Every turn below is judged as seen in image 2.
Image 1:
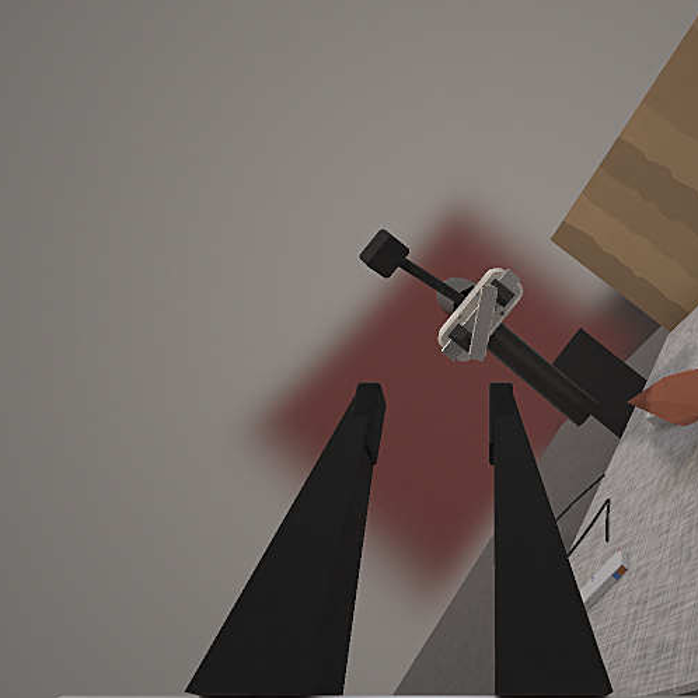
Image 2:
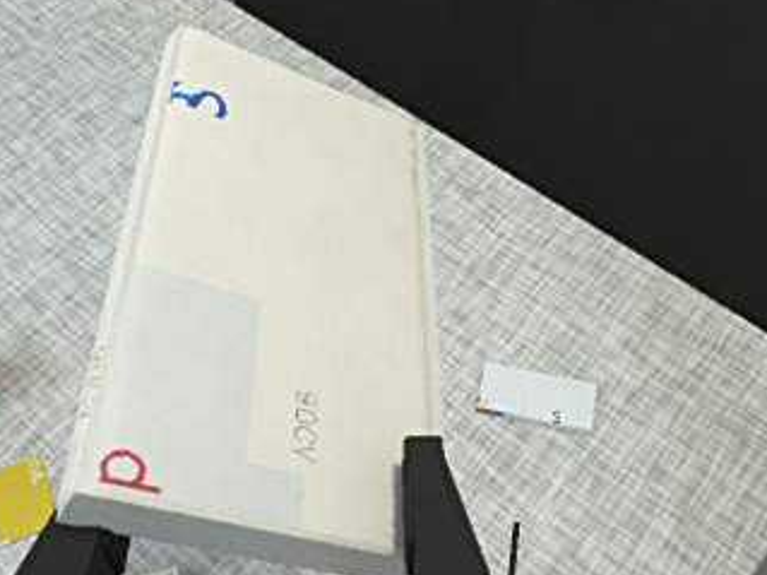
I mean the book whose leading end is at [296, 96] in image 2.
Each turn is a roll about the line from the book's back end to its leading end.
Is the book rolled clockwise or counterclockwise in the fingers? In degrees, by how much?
clockwise, 28°
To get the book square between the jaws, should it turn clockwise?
no
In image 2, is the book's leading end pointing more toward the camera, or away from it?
away
